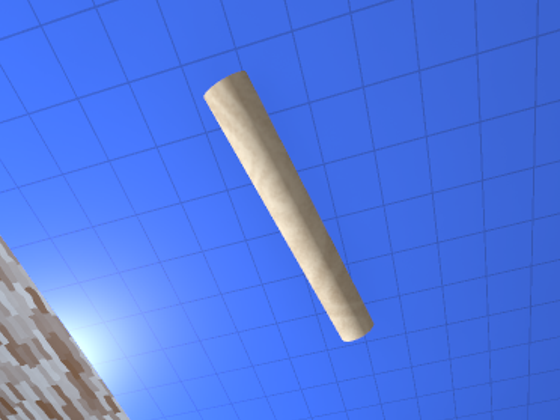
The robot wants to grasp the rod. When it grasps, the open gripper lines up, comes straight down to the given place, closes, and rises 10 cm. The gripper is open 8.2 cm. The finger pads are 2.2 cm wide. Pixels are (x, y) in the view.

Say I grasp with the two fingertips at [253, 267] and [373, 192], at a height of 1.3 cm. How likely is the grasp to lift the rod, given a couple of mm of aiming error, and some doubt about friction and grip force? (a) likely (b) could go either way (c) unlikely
a
